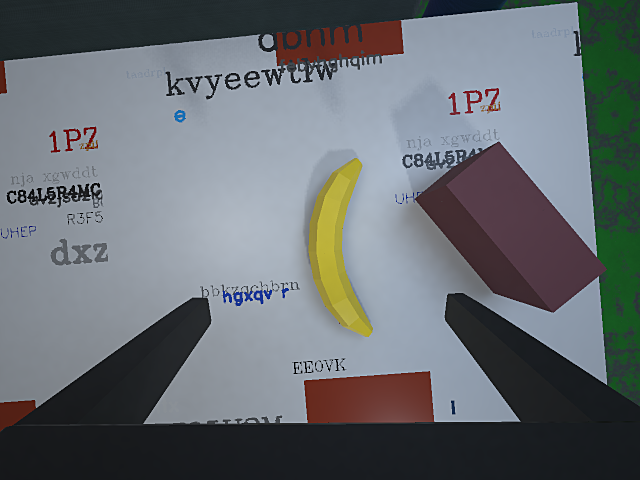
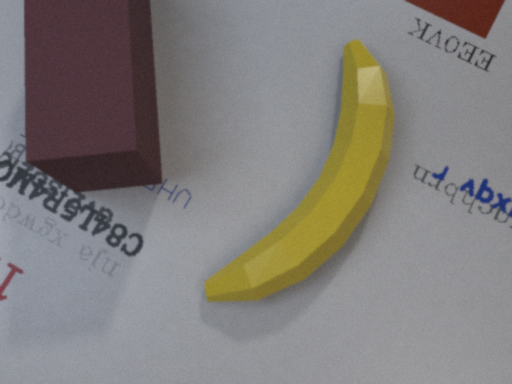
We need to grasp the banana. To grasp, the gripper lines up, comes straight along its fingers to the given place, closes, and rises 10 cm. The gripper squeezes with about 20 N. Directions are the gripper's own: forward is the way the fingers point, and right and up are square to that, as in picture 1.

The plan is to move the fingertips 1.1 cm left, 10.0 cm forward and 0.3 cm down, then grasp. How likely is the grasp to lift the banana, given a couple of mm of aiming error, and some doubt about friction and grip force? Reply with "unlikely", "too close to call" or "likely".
too close to call

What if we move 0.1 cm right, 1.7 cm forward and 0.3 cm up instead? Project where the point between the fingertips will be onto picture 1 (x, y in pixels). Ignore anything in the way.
[327, 285]

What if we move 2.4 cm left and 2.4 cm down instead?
[276, 353]
